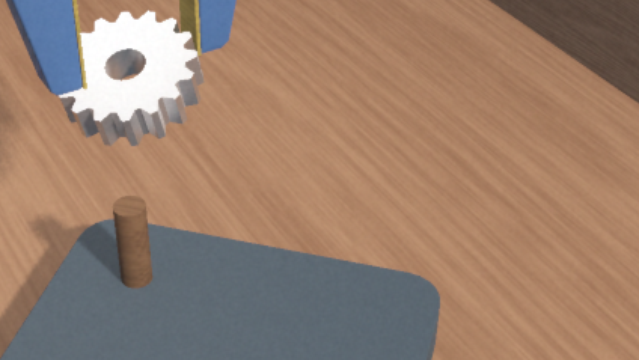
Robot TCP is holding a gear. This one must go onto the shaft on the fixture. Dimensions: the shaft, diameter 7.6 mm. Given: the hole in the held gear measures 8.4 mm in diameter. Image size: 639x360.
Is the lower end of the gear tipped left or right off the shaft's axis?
Right
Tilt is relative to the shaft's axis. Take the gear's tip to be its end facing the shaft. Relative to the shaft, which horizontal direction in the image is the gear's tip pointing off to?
Right
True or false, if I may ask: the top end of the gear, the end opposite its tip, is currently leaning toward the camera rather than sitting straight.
True
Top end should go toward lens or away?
away
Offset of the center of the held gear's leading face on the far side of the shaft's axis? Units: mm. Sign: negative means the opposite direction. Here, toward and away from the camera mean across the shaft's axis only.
-9.4
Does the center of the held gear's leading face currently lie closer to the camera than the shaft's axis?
Yes
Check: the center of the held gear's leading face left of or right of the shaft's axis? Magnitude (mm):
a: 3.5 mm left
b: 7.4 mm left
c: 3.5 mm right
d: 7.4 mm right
c
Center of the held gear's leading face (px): x=134, y=90
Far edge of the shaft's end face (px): x=128, y=195
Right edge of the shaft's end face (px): x=145, y=204
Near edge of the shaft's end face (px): x=130, y=216
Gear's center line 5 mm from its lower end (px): x=128, y=73
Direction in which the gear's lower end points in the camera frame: [0.14, 0.56, 0.82]
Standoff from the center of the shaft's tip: 37.0 mm
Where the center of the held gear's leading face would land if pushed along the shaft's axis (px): x=147, y=230
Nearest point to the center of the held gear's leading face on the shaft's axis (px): x=114, y=66
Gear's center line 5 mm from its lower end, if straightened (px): x=132, y=69
